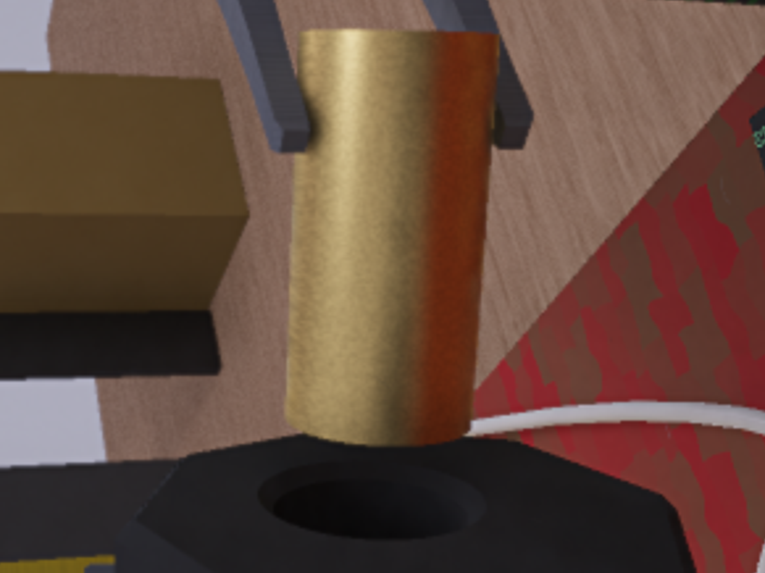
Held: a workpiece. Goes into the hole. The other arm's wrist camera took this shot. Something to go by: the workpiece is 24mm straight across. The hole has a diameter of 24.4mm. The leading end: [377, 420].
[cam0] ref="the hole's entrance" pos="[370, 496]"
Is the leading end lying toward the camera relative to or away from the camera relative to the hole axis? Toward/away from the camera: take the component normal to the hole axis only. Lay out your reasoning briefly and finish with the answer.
Leading end at [377, 420], hole at [370, 496]
Gap along the axis ≈ 7.6 mm
Pushed straight in, it lands at [375, 475]
Its miss has a component of 21.8 px away from the camera
Scale that way ≈ 2.63 px/mm
Offset = 21.8 / 2.63 = 8.3 mm
So: away

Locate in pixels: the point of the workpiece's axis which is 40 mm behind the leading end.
[394, 103]

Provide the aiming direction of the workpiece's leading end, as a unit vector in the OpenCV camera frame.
[-0.02, 0.97, 0.25]

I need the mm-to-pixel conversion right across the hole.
8.1

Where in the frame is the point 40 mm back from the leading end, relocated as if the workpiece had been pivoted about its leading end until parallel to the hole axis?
[392, 103]
